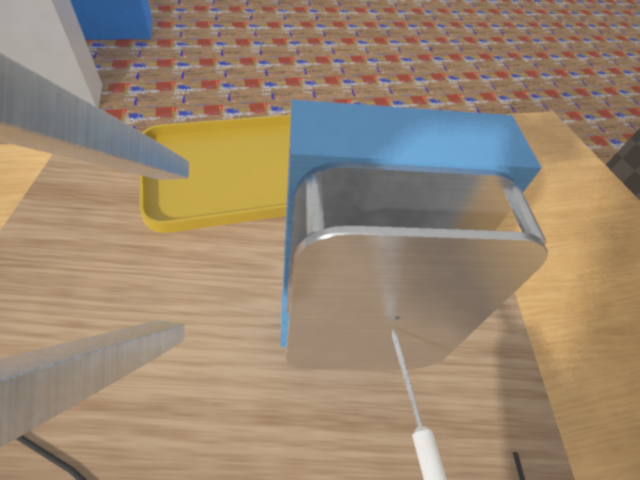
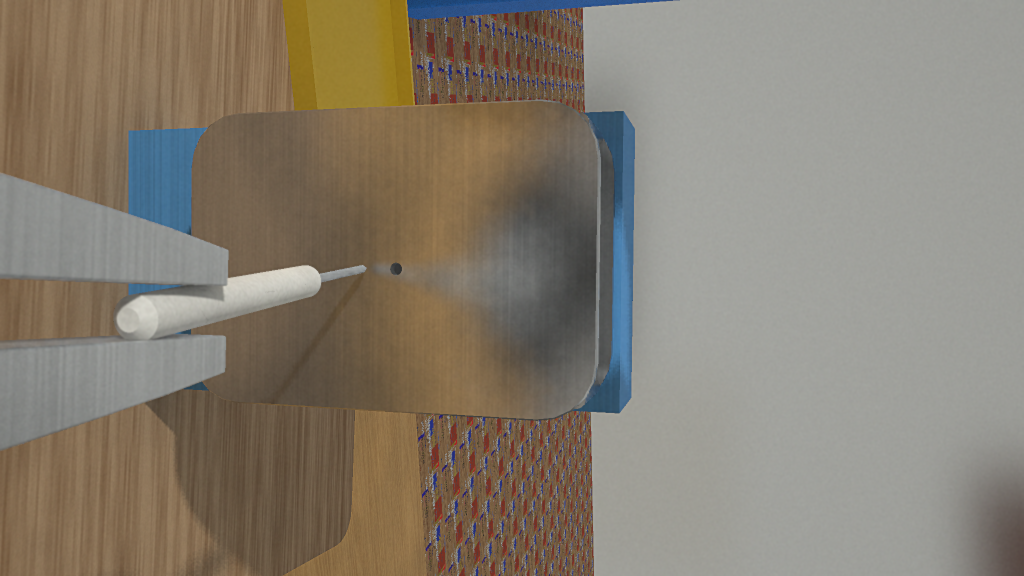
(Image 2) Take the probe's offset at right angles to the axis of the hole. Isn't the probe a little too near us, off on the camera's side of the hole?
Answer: No
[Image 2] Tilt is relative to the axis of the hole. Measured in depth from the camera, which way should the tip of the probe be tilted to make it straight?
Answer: Toward the camera
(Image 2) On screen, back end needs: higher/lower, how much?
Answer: Higher, 4°
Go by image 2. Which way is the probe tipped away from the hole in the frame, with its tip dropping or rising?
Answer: rising
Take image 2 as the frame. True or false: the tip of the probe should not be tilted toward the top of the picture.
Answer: True
